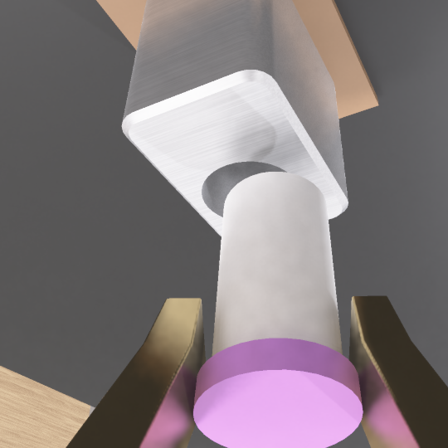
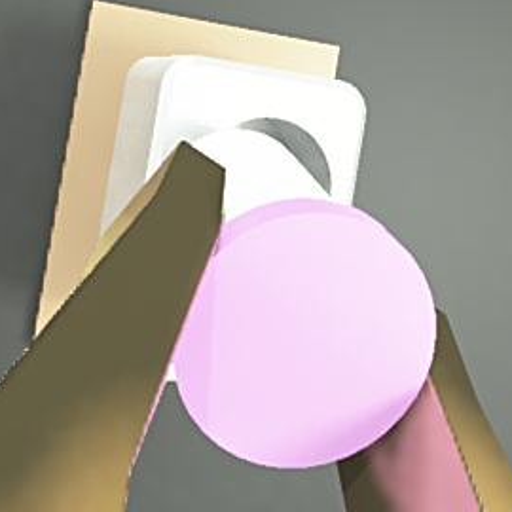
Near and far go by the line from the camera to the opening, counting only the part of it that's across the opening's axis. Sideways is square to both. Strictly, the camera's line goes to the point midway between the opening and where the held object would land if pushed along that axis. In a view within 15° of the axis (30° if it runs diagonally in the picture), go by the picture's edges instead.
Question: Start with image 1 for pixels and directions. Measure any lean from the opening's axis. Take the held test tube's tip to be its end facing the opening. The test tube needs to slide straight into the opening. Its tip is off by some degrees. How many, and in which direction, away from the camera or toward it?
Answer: 9.7 degrees, away from the camera.

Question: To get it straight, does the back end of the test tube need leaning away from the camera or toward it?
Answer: Away from the camera

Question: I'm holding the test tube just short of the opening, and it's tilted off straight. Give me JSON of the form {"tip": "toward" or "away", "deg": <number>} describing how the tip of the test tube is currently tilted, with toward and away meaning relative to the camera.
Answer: {"tip": "away", "deg": 9.7}

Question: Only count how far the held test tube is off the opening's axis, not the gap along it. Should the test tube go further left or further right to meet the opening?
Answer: left

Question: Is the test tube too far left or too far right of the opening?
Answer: right

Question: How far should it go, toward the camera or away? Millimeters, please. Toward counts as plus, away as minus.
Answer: -6.4 mm

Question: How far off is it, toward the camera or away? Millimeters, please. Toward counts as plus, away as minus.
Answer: +6.4 mm
